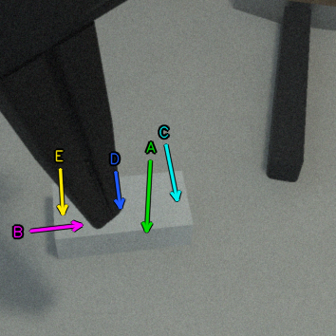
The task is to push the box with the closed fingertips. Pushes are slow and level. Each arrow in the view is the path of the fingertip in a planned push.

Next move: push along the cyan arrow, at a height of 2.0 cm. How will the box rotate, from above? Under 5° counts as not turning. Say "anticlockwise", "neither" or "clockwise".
clockwise
